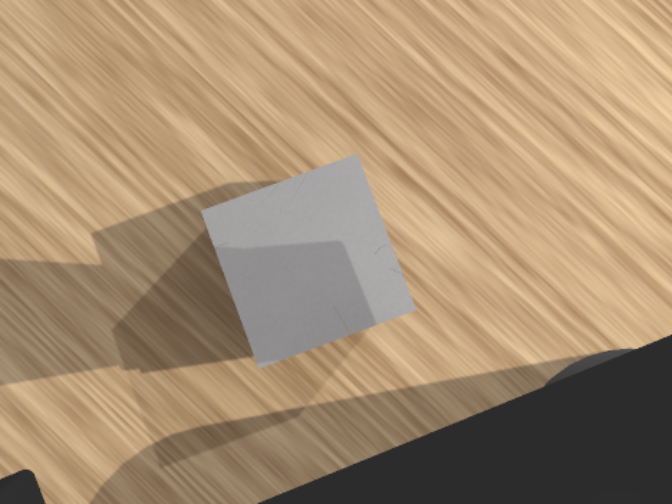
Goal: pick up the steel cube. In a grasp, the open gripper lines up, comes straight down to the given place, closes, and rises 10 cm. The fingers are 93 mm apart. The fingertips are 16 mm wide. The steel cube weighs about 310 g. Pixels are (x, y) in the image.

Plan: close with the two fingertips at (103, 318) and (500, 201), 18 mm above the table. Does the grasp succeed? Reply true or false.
true
